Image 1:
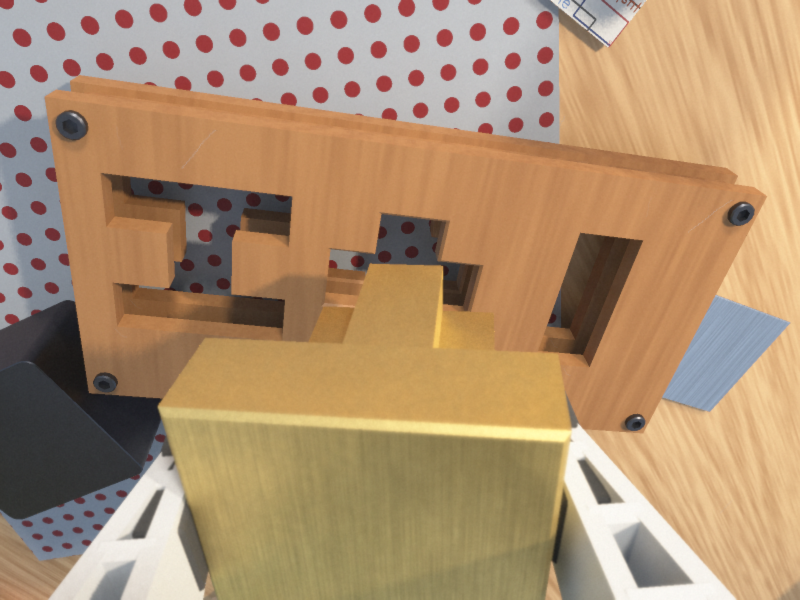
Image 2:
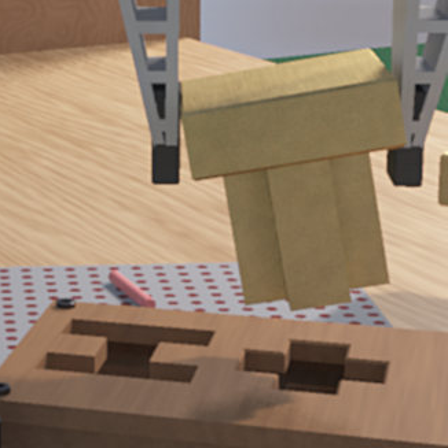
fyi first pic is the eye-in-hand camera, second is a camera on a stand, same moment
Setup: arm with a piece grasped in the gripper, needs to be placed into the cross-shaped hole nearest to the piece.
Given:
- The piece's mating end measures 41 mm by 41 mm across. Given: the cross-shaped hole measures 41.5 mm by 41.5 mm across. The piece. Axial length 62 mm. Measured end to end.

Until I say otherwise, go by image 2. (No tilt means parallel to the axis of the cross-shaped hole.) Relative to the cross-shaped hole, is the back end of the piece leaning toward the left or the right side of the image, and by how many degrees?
Toward the left side, 10.6 degrees
